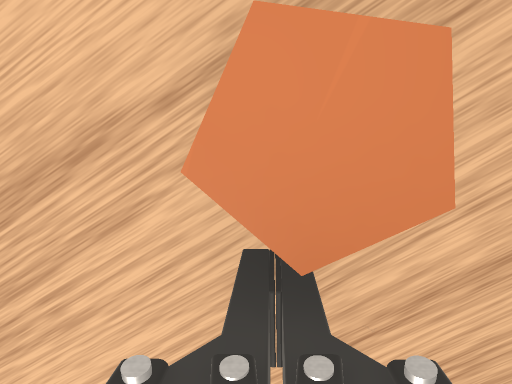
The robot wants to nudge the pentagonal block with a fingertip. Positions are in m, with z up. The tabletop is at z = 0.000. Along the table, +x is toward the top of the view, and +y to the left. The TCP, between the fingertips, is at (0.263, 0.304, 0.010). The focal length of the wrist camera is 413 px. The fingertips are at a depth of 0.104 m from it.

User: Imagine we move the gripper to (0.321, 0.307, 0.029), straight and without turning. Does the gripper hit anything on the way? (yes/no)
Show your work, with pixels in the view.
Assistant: Path of the gripper's tip: (275, 283) to (264, 40)
Height above the table: 0.010 m to 0.029 m
After 0.010 m, a finger hits the pentagonal block at (301, 274).
Answer: yes

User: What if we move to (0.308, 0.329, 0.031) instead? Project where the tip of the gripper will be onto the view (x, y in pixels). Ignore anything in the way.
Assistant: (133, 119)

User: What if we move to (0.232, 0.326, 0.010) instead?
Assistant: (193, 376)
